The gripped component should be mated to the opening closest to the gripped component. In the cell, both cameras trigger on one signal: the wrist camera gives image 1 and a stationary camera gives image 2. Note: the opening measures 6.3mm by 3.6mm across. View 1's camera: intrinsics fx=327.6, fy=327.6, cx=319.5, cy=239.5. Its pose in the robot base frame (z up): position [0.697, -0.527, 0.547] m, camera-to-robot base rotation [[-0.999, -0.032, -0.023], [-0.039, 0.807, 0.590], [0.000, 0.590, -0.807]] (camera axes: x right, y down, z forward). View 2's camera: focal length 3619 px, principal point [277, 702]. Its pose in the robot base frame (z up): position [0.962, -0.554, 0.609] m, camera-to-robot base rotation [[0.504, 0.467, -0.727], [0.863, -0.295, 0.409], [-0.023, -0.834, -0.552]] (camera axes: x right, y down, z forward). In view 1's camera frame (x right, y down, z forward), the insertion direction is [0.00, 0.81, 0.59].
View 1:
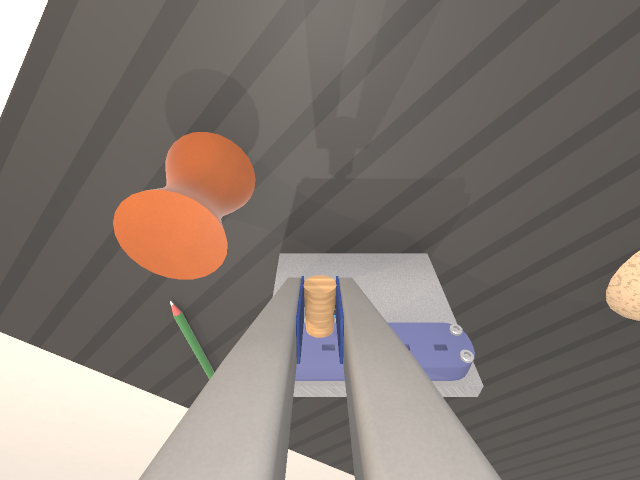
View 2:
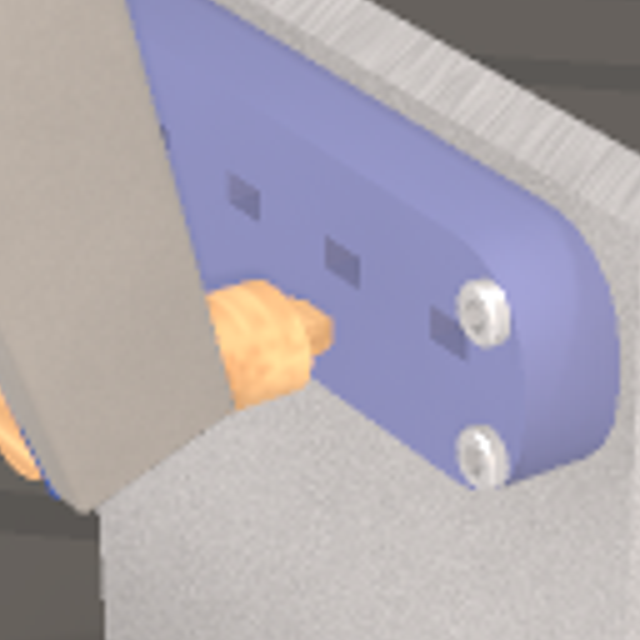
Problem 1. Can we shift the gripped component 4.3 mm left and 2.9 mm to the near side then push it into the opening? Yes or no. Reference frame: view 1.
No. That move goes the wrong way. Shift the gripped component 4.3 mm right and 2.9 mm to the near side. Then slide it straight in.
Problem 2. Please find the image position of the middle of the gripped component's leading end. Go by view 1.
[319, 335]
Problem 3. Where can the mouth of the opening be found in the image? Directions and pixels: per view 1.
[328, 347]
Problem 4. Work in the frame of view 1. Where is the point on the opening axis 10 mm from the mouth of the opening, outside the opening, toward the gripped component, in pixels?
[328, 334]
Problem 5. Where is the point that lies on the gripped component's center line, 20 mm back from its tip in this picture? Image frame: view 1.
[319, 306]
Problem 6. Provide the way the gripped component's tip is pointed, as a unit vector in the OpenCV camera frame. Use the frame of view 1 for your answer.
[0.00, 0.81, 0.59]
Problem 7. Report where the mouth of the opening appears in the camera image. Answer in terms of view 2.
[342, 262]
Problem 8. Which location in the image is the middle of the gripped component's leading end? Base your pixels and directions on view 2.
[318, 321]
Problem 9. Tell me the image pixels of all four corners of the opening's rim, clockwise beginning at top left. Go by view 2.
[324, 234], [359, 257], [360, 291], [325, 267]
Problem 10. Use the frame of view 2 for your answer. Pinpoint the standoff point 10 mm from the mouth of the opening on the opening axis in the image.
[256, 289]
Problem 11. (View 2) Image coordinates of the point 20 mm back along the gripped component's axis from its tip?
[141, 378]
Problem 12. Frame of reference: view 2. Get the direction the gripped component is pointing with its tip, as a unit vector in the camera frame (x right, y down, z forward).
[0.84, -0.31, 0.44]
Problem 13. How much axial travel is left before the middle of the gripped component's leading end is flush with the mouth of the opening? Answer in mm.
5.6 mm
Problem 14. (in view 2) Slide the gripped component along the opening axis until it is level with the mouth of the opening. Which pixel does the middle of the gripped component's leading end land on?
[366, 306]
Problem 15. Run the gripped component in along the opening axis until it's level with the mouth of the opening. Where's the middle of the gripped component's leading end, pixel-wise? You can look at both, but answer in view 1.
[319, 342]
